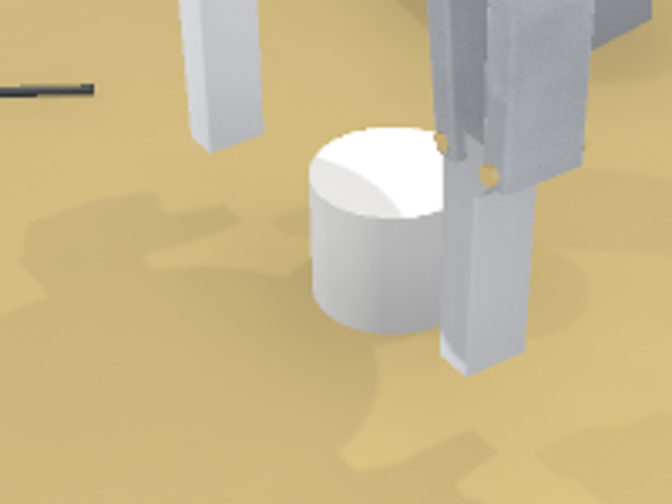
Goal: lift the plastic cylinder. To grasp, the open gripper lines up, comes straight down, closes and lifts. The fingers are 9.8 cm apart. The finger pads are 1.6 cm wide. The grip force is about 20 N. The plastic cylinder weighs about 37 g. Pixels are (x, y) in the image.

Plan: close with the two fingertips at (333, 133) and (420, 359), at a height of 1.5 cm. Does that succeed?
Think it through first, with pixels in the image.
Way in: clear.
The fingers overlap it by 1.8 cm from their tips.
Width at the pads: 3.8 cm
Once gripped, the pads press on it head-on.
Weight: about 37 g
Center of mass: (392, 229), 0.5 cm horizontally from the middle of where it's gripped
The pads can hold that.
Answer: Yes.
